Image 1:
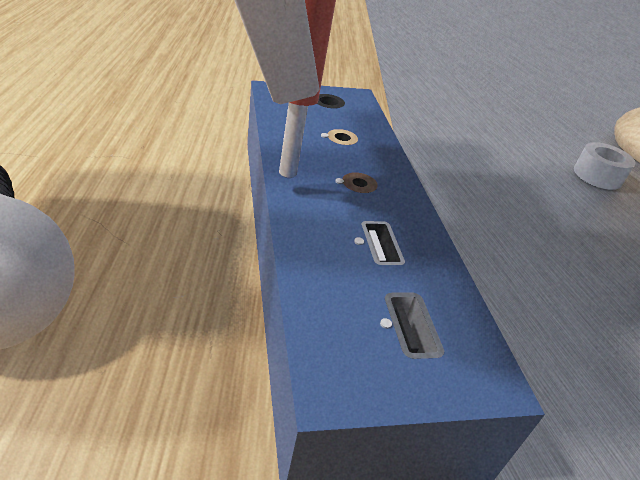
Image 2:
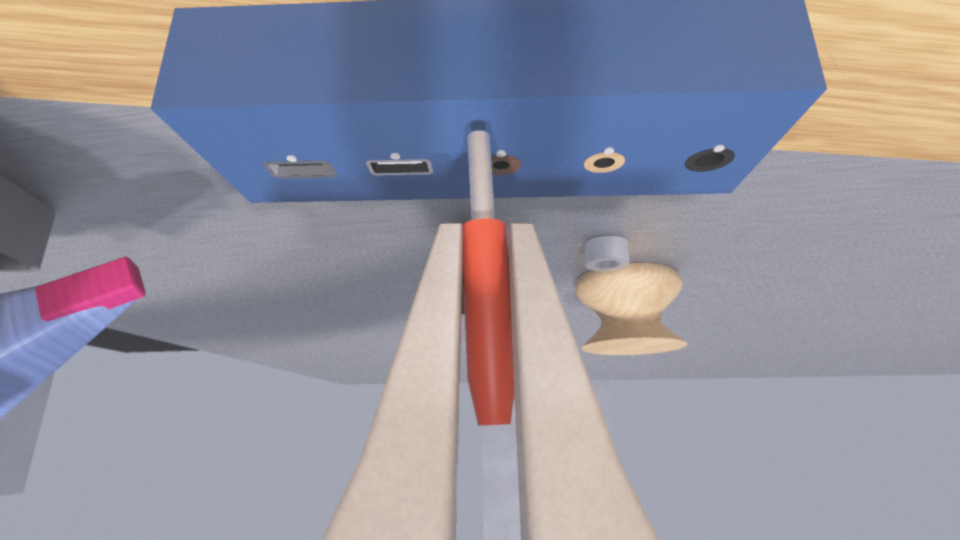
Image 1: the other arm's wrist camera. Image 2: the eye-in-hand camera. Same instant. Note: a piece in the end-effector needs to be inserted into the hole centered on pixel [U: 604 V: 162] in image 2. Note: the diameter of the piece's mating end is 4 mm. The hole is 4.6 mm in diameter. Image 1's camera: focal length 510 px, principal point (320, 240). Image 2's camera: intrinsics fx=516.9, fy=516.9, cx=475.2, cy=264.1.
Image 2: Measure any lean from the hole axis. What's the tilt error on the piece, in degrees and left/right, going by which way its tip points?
3° left
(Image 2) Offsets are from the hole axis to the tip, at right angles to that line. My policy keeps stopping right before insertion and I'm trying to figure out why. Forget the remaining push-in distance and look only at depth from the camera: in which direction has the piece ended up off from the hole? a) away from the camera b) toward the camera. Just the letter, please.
b
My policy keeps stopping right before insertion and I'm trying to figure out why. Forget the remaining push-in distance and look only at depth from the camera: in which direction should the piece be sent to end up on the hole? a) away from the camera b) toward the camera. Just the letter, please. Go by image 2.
a
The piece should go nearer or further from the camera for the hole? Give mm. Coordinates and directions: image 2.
Further, 21.0 mm.
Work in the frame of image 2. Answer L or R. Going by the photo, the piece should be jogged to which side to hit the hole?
R
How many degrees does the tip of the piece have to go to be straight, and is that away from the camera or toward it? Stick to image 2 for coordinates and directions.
2°, away from the camera
